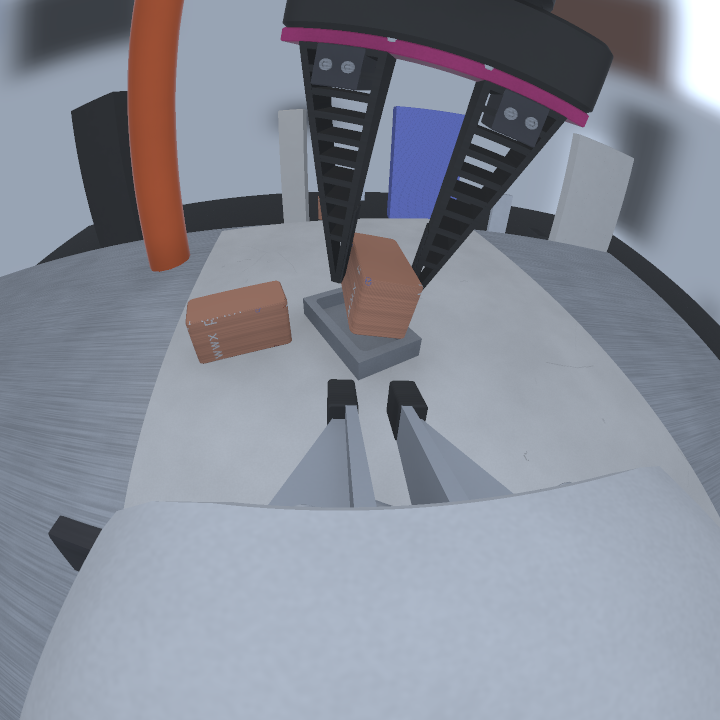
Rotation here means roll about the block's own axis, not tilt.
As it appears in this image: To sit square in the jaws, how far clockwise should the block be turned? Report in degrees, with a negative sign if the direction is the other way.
18
